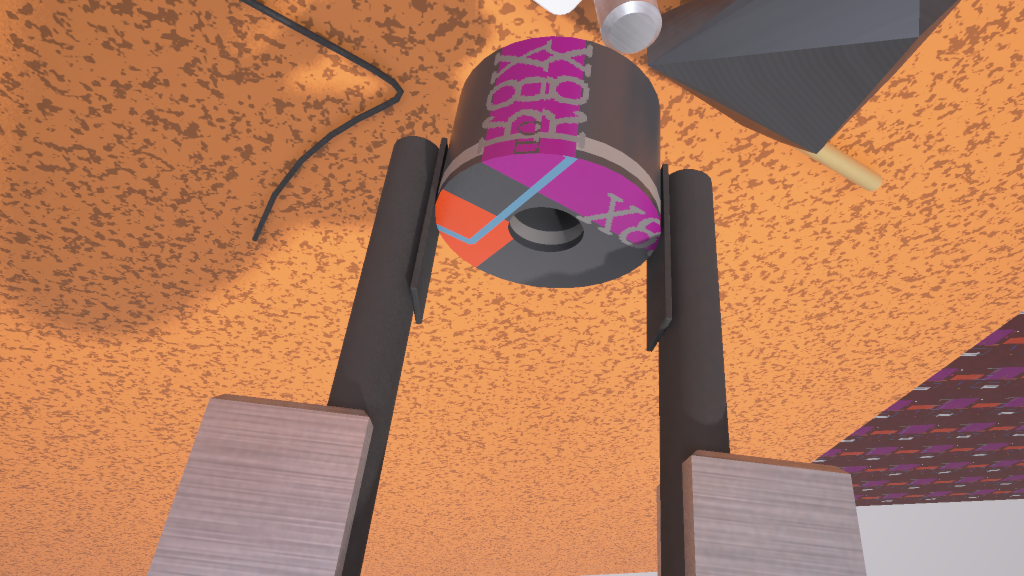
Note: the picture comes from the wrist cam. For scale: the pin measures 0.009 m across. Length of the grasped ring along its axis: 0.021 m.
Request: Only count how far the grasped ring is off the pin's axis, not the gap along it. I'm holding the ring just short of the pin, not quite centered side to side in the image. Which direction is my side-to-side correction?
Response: Rightward.
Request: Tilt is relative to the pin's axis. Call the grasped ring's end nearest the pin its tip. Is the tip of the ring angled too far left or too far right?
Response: Too far right
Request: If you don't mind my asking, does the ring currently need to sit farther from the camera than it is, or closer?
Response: closer
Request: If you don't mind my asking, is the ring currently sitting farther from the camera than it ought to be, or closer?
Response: farther
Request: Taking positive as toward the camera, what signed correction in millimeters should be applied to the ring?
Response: +7 mm
